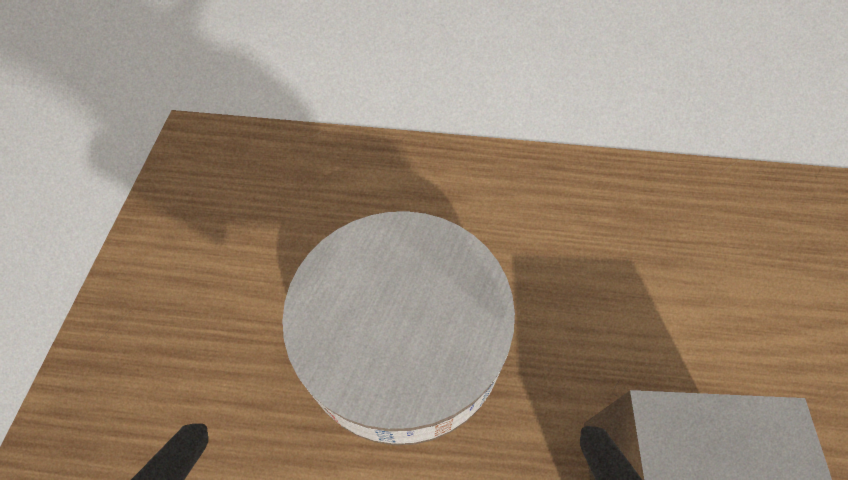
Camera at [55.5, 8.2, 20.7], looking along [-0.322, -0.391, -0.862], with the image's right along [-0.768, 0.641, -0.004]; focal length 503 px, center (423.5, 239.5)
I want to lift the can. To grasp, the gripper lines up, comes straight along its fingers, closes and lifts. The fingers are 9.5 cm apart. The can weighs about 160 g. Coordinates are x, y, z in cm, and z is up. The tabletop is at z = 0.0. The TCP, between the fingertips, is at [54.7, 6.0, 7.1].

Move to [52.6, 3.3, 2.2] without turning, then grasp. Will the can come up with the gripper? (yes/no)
yes

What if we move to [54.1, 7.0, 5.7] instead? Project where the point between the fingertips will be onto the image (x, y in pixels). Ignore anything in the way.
[435, 460]

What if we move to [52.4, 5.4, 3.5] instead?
[444, 392]

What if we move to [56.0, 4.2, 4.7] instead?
[327, 431]

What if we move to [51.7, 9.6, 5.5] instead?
[567, 479]

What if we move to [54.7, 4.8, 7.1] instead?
[367, 400]

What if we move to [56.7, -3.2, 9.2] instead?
[131, 204]

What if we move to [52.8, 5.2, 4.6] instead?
[430, 389]
